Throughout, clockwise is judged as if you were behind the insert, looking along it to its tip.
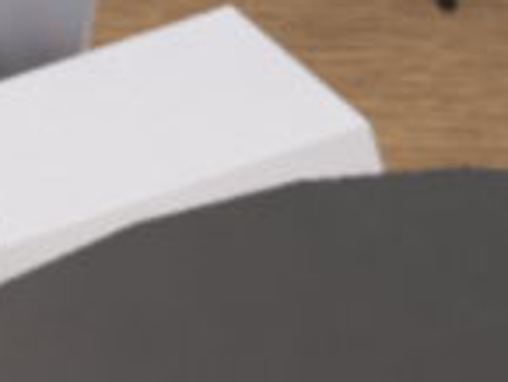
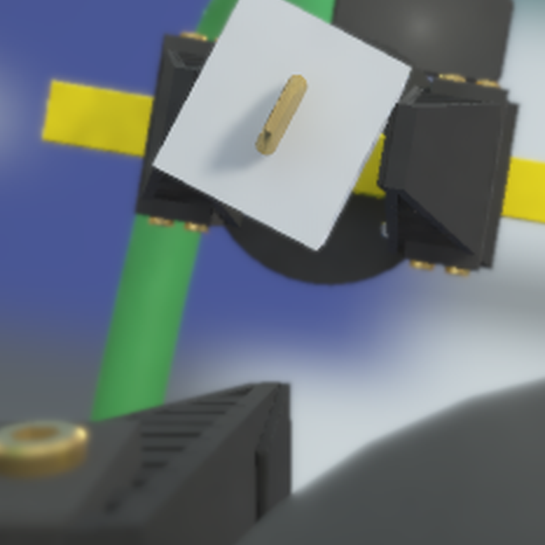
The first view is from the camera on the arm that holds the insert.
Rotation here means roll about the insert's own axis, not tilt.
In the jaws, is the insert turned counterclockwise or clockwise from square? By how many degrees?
Counterclockwise, 18°
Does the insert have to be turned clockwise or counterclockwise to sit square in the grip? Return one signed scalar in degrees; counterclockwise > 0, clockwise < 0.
-18
